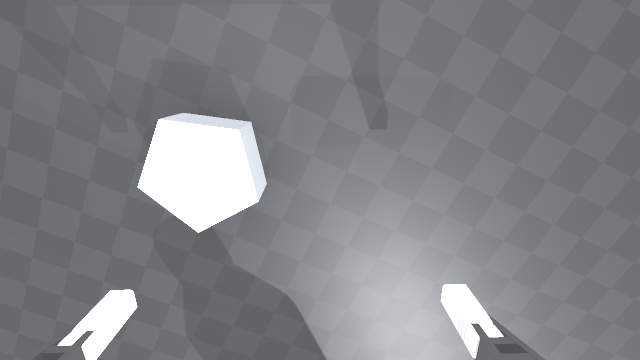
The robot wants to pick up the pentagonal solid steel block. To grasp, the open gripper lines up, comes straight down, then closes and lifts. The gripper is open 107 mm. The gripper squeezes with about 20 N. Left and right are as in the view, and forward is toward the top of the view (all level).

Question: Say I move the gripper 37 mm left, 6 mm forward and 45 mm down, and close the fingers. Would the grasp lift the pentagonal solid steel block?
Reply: No

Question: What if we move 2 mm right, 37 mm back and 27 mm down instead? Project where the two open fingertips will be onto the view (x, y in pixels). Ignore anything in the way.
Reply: (187, 323) and (411, 318)
